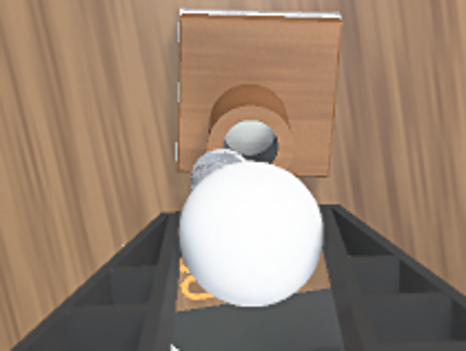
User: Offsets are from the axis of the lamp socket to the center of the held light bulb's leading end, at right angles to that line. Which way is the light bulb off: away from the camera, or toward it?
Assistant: toward

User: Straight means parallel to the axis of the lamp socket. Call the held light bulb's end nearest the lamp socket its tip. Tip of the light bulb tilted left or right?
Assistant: Left

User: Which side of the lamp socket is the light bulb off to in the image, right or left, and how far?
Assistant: Left, 7.1 mm

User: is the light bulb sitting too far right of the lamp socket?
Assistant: no
